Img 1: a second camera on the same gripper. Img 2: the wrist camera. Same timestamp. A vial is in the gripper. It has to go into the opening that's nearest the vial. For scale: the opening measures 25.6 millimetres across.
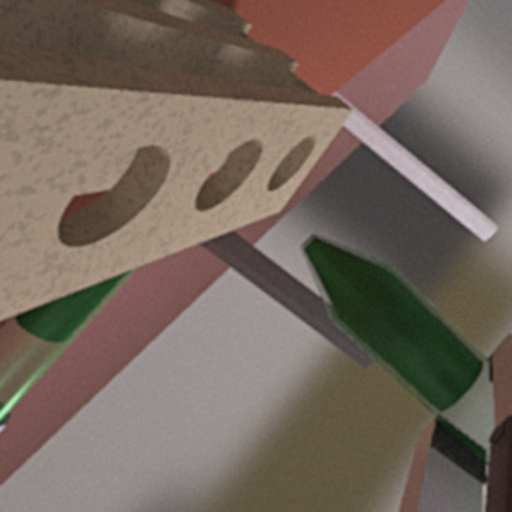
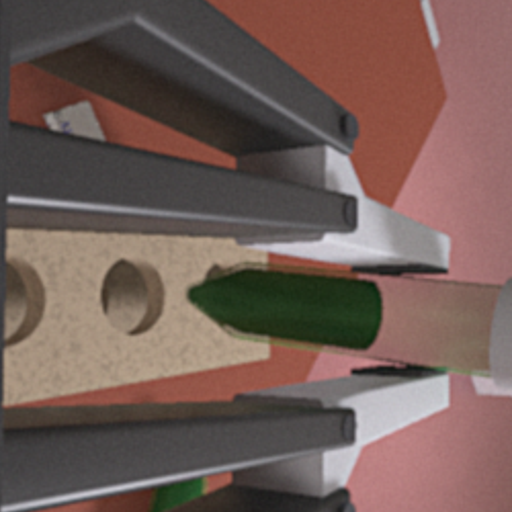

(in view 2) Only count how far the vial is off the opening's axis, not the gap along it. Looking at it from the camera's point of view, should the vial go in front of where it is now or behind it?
behind
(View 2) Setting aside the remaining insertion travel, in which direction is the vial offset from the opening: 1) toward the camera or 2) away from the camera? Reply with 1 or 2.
1
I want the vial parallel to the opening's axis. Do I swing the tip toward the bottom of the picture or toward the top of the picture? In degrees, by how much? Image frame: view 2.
down, 6°
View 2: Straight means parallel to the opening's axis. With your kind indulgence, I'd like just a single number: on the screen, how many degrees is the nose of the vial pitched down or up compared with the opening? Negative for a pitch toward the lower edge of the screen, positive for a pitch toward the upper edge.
+6°
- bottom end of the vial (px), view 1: (307, 240)
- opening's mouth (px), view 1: (230, 175)
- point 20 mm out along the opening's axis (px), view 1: (290, 221)
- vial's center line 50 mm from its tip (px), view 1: (437, 363)
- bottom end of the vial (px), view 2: (190, 293)
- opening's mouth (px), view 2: (134, 295)
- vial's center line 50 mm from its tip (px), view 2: (335, 311)
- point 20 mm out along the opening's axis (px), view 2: (182, 295)
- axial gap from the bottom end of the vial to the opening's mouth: 27 mm
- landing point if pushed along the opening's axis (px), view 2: (123, 294)
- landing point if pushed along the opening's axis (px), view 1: (223, 175)
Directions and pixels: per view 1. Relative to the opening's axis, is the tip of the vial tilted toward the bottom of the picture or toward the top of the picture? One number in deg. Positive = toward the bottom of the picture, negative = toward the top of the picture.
-6
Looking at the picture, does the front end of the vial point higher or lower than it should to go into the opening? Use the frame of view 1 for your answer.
higher
